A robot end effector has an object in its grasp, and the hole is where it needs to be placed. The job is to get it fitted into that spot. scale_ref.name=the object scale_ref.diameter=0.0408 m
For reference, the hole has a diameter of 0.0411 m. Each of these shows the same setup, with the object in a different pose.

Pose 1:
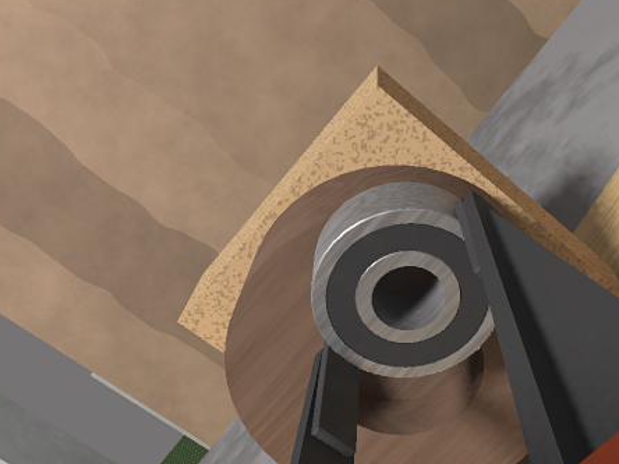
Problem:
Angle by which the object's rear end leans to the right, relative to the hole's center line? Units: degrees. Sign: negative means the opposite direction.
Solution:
+2

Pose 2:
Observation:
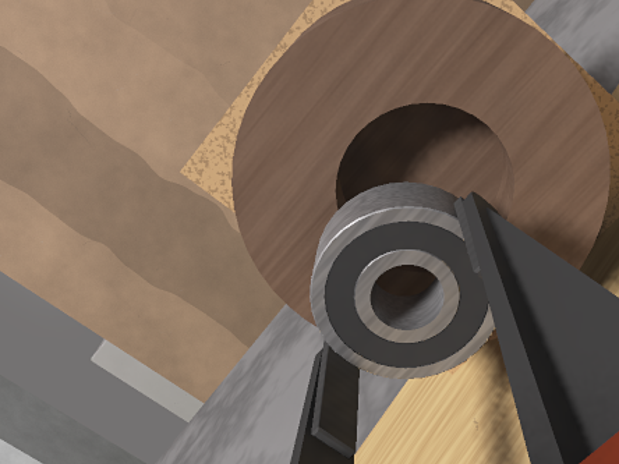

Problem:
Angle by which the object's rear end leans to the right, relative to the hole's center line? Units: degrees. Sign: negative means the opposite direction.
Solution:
0

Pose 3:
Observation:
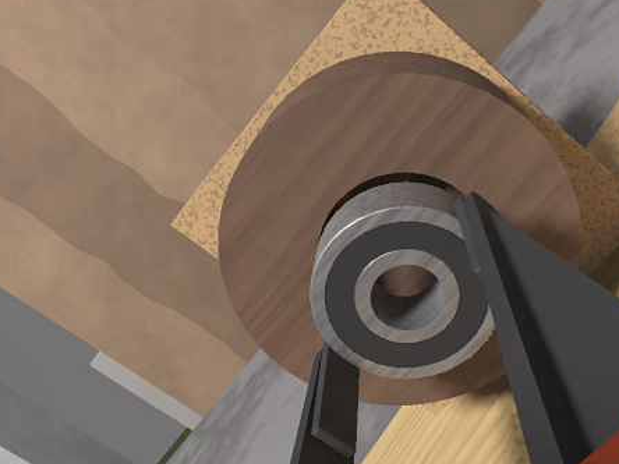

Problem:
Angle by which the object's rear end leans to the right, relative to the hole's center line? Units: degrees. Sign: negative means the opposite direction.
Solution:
0

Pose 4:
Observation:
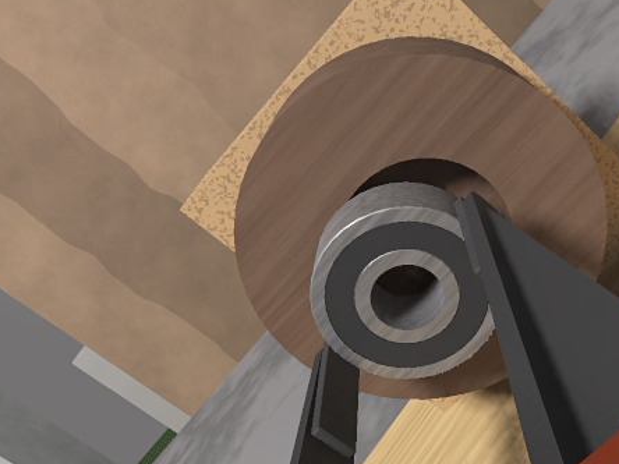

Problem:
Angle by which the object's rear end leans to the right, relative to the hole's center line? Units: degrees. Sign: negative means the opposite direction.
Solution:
-1

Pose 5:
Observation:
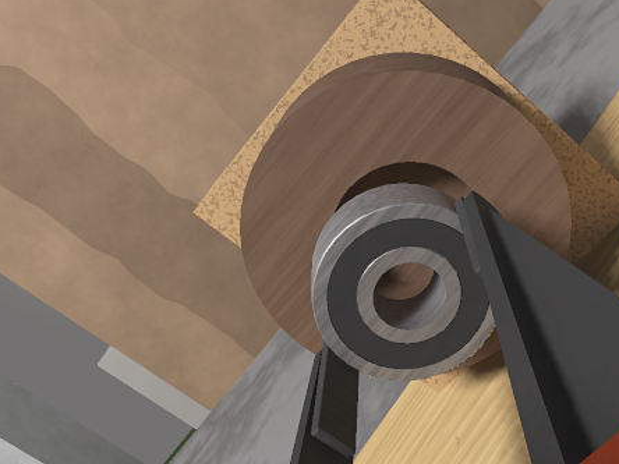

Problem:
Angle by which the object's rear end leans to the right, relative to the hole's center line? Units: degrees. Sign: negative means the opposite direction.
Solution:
+6

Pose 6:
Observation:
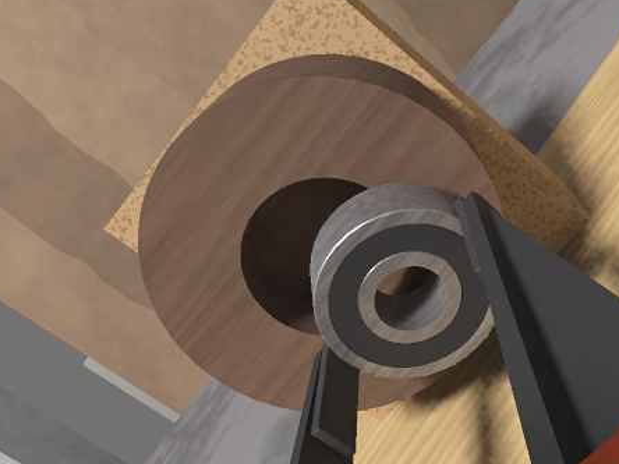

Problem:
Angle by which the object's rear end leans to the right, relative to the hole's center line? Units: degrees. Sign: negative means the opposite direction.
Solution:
+8

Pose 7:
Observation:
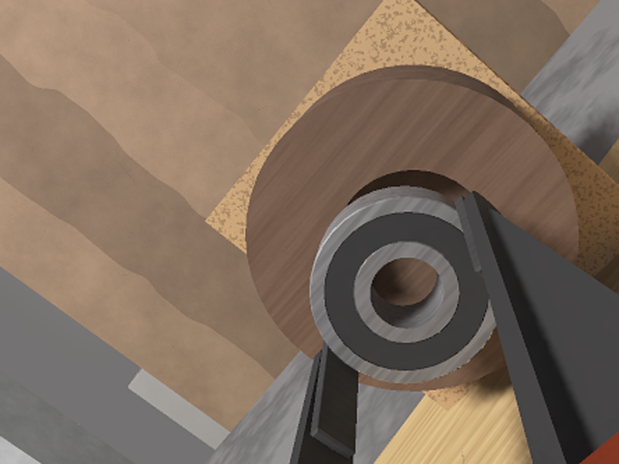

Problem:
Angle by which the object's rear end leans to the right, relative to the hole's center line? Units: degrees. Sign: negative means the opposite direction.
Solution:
+4

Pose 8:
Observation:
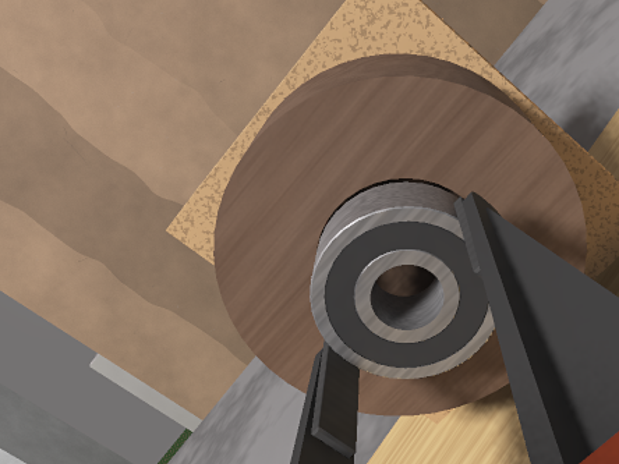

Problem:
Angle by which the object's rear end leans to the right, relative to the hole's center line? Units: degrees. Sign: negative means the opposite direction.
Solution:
0
